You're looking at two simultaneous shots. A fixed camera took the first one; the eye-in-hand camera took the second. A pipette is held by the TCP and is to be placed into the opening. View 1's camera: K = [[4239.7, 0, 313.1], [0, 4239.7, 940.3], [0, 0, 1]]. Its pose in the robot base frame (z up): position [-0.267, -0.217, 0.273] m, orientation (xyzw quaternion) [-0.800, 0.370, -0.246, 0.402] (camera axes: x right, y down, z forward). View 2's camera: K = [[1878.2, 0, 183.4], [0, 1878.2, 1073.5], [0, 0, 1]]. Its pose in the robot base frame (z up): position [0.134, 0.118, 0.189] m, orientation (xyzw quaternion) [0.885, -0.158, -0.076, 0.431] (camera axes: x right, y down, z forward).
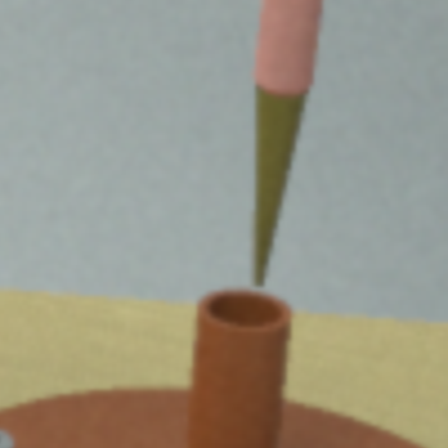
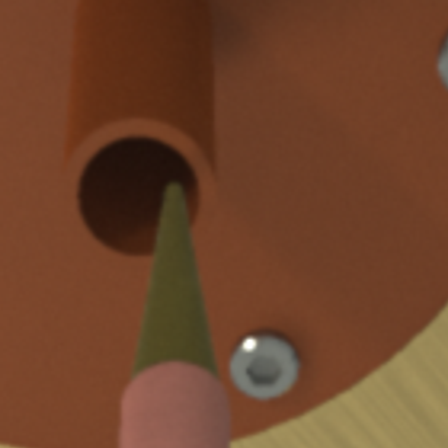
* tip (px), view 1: x=258, y=285
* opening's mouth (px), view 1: x=244, y=310
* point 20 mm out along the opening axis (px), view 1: x=259, y=154
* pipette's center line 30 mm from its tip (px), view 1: x=286, y=51
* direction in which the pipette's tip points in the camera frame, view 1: [-0.12, 0.81, 0.57]
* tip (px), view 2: x=174, y=191
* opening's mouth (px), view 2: x=138, y=197
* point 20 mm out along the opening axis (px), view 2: x=134, y=346
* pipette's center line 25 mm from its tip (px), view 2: x=175, y=396
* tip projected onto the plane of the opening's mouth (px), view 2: x=174, y=177
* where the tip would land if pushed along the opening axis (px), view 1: x=256, y=301
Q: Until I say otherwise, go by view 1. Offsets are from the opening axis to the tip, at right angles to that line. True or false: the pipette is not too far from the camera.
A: False
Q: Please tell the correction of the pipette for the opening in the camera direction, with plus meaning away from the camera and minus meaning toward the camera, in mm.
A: -2.7 mm
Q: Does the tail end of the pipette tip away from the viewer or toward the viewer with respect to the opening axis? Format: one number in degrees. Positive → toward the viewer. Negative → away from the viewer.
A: 1
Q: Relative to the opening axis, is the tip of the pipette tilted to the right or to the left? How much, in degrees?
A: left, 1°
